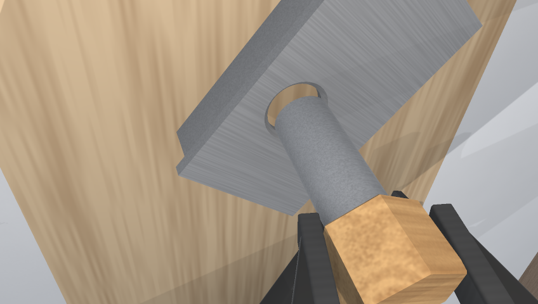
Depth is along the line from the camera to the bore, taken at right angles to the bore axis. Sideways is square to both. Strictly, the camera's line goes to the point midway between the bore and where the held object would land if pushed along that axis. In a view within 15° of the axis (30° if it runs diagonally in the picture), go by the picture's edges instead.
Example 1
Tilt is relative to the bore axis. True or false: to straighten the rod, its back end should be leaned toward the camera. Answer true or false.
true
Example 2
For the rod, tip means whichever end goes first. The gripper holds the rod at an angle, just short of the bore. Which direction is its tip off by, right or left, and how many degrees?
Right, 4.2 degrees
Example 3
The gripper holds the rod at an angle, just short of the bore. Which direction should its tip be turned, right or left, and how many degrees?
Left, 4.2 degrees
